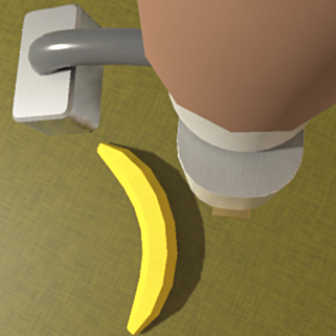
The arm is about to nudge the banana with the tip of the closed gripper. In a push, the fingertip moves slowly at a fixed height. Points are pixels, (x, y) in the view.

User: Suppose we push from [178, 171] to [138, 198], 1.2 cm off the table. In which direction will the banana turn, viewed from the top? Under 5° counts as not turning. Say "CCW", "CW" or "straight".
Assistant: CCW
